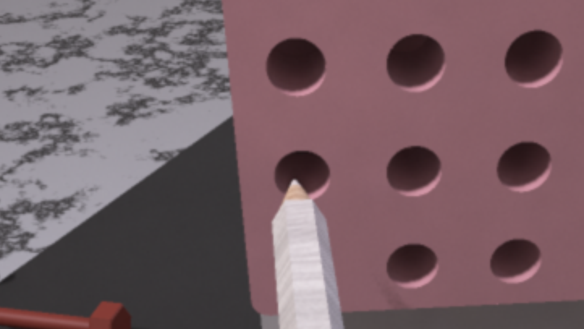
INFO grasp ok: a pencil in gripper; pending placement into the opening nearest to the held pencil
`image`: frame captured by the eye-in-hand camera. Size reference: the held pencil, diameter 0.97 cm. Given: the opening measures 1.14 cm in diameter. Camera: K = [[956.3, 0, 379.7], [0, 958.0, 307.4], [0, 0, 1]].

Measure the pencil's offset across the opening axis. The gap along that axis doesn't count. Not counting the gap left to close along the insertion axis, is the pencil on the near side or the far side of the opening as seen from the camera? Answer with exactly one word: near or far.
near

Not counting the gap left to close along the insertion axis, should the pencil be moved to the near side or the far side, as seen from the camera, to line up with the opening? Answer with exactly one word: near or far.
far

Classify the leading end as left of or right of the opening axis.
Left

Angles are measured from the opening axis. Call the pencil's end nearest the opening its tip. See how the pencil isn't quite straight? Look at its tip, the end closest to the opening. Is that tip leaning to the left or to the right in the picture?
Left

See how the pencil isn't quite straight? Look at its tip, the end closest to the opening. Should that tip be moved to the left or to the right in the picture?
Right
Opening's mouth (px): (302, 176)
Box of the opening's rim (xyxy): [274, 150, 330, 200]
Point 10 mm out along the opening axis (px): (303, 199)
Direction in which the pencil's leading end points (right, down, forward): [-0.13, -0.57, 0.81]
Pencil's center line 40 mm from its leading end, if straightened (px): (296, 298)
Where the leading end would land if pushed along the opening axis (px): (294, 163)
